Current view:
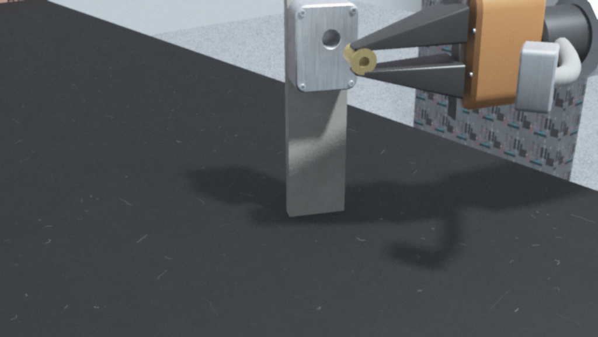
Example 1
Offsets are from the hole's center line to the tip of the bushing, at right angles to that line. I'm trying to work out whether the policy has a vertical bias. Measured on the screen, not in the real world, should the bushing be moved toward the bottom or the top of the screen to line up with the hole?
Top
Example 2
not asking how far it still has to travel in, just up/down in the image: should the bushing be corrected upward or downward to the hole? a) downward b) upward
b
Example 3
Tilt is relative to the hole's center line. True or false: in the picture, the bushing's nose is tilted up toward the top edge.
True
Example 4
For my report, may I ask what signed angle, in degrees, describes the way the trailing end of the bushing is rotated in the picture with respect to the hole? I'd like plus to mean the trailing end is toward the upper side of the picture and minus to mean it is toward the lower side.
-4.0°
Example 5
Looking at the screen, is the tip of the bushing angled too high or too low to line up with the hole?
Too high
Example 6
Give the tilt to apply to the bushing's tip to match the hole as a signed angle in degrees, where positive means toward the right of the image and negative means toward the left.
+3.9°
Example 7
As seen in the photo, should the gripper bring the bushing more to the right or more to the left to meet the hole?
It should bring it more to the left.
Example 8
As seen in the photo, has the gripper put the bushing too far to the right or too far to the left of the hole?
It has put it too far to the right.
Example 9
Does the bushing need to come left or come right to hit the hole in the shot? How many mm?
Left, 7.9 mm
